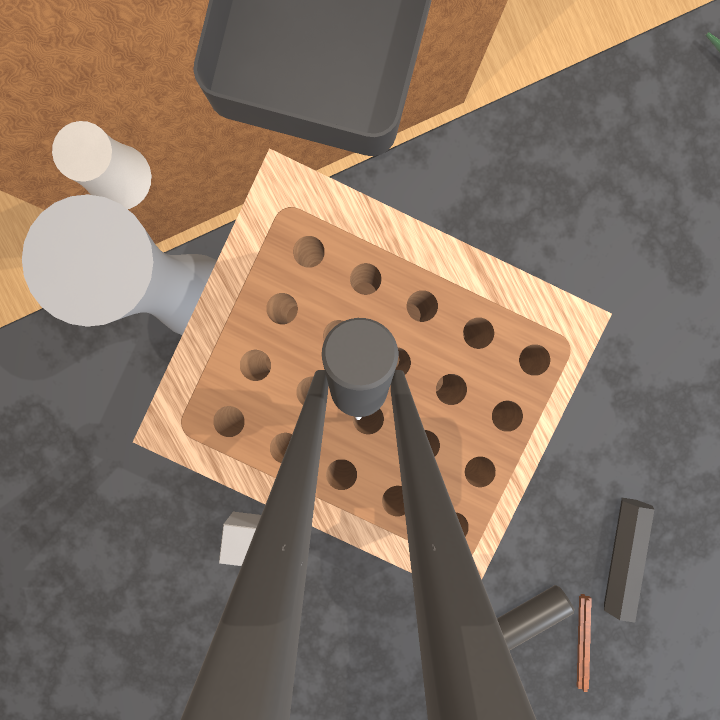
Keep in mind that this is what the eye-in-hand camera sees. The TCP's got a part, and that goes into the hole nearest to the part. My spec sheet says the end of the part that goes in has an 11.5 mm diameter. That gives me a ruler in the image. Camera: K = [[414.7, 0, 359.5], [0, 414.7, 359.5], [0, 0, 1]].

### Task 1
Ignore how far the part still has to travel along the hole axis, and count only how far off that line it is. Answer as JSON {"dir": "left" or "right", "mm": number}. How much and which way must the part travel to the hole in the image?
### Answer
{"dir": "right", "mm": 4.6}
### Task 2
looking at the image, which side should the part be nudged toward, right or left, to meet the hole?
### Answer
right
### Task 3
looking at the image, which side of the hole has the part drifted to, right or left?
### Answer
left
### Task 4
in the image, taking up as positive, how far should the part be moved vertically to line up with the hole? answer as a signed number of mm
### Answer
-0.9 mm
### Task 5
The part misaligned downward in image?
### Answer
No
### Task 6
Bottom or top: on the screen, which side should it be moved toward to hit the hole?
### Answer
bottom
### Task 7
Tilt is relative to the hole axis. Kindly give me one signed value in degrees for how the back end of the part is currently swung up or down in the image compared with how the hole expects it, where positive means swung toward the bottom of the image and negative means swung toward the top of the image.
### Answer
-19°
